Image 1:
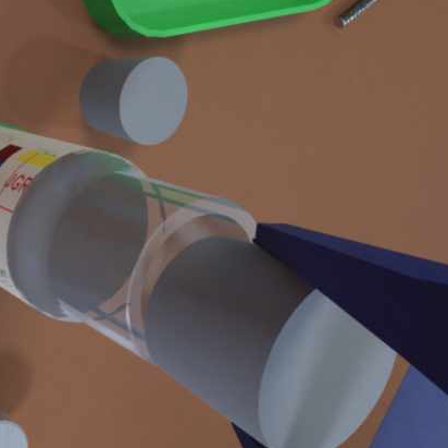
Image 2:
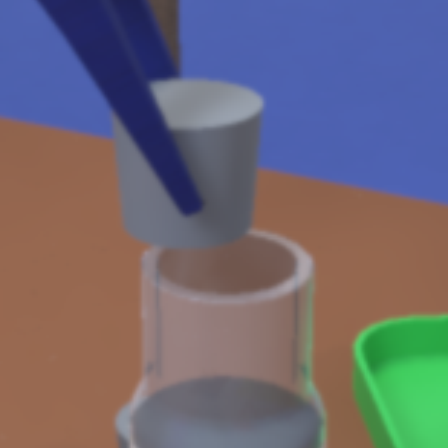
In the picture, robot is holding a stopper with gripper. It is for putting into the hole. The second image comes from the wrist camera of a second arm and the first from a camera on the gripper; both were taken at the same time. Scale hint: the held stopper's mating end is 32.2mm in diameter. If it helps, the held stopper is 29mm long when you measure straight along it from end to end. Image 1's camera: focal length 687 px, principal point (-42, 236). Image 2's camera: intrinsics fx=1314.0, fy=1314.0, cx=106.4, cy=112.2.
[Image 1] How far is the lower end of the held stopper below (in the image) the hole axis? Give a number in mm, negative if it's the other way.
+3.7
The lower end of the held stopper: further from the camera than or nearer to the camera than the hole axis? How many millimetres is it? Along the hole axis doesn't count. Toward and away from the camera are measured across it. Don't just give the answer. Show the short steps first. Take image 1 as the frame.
Image 1: leading end at (202, 307), hole at (199, 286)
Image 2: leading end at (187, 221), hole at (226, 261)
Let g be the gap along the axis, d the offset away from image 1's camera, and s the offset downward in image 1
s ≈ 3.7 mm
In image 1 it looks 2.1 mm out along the axis: 0.76 g + 0.65 d - 0.01 s = 2.1
In image 2 it looks 9.2 mm out along the axis: 0.9 g - 0.2 d - 0.39 s = 9.2
Solving: g = 10.0 mm, d = -8.4 mm
Answer: 8.4 mm nearer
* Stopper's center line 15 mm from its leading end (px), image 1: (263, 336)
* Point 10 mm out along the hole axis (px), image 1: (235, 302)
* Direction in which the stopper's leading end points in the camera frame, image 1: [-0.44, -0.26, 0.86]
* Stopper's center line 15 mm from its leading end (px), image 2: (186, 161)
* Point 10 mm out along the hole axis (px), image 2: (226, 222)
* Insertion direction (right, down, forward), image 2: [0.03, 0.94, 0.33]
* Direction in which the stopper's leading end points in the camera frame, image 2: [0.03, 0.94, 0.33]
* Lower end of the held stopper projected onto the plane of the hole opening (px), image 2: (187, 260)
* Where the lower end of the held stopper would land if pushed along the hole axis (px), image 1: (168, 291)
